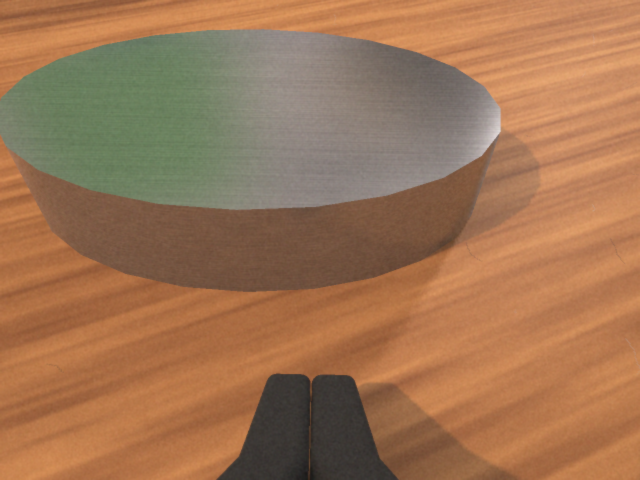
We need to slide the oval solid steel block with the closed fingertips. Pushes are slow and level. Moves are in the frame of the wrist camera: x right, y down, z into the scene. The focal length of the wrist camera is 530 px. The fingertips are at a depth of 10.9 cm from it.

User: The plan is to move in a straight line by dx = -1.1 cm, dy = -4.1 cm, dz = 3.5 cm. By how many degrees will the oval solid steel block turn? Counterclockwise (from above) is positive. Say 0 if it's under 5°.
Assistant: 0

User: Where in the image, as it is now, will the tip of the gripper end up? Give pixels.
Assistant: (271, 220)

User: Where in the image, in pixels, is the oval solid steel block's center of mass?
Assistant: (256, 148)

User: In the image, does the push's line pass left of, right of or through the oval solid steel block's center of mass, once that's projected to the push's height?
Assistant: Through it

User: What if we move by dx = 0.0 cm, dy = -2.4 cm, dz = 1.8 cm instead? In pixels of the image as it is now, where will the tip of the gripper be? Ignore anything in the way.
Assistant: (311, 288)

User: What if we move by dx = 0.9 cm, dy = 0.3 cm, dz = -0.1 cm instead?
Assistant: (352, 428)
